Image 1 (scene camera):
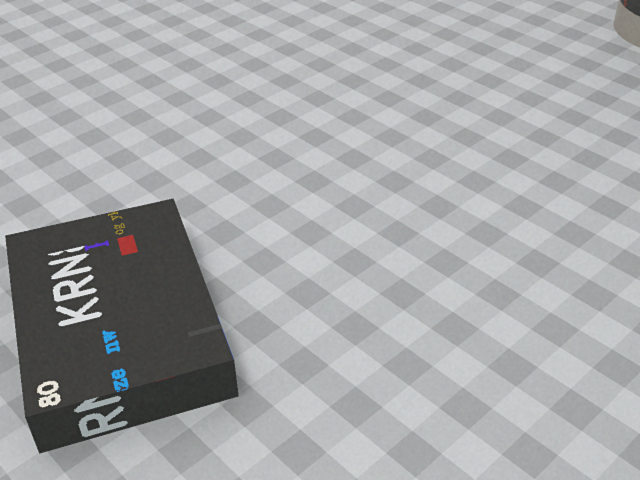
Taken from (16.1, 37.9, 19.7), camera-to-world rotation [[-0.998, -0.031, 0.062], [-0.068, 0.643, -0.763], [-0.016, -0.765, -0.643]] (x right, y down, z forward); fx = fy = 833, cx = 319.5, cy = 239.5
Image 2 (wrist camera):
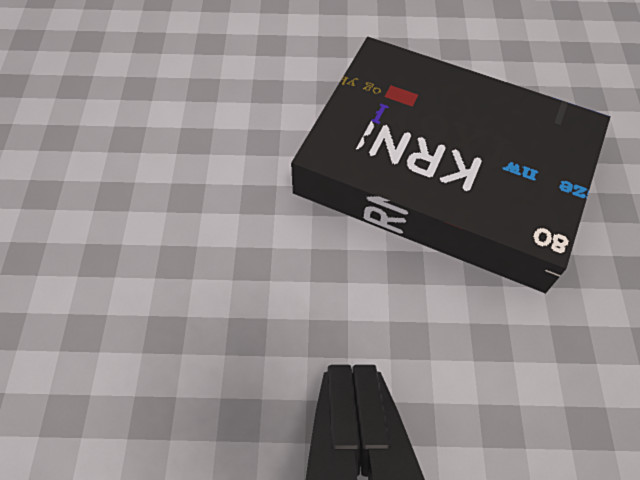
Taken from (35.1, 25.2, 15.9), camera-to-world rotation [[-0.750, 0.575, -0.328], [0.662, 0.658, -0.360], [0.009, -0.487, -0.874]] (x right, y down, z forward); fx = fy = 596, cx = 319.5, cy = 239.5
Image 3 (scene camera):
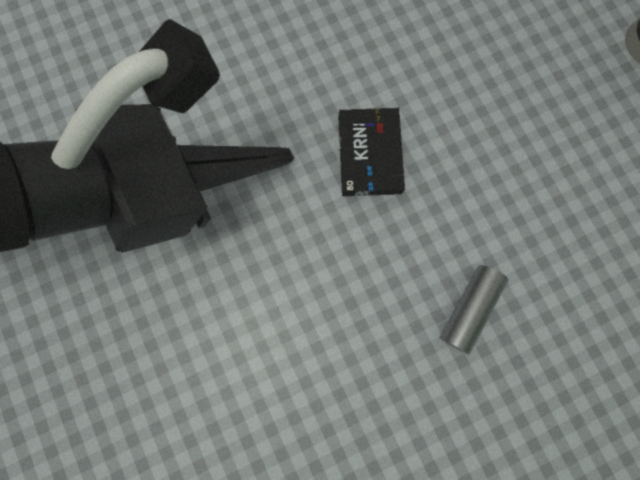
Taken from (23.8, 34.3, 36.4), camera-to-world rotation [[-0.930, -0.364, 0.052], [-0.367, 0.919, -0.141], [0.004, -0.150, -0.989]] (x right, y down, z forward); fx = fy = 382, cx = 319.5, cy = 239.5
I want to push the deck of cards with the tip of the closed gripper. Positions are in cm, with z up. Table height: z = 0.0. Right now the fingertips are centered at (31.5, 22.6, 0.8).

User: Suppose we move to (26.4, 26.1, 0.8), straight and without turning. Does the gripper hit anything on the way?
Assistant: No
